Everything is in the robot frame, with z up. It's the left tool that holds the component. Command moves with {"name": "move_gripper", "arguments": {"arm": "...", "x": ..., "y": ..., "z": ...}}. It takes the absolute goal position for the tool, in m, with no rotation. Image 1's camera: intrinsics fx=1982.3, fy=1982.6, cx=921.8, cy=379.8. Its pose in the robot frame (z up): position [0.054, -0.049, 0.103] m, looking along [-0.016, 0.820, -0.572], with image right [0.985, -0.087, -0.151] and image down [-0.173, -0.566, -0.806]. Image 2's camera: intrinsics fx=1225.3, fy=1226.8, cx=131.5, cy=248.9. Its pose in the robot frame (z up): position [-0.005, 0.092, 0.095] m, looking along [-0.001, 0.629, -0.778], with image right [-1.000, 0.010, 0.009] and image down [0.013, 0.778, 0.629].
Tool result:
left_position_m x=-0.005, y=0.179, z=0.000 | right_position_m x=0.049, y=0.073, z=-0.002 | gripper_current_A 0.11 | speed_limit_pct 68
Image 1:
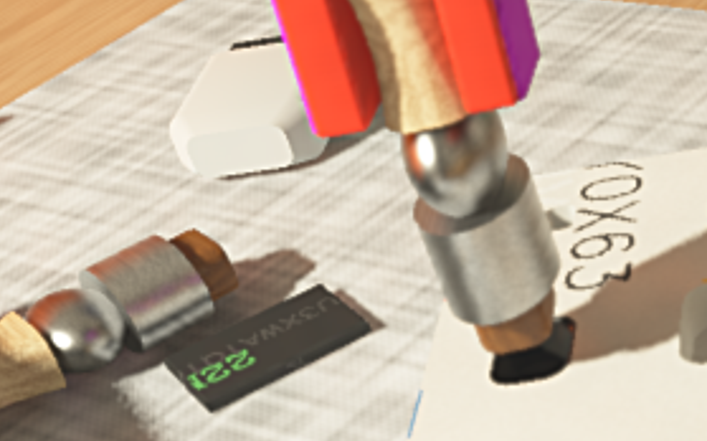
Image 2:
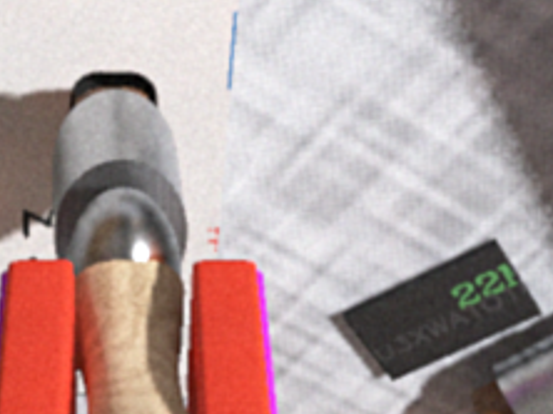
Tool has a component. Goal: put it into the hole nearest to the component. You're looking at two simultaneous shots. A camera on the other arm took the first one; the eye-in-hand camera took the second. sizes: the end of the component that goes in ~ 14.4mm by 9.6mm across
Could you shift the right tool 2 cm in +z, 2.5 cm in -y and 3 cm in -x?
{"name": "move_gripper", "arguments": {"arm": "right", "x": 0.019, "y": 0.048, "z": 0.018}}
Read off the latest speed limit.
68%
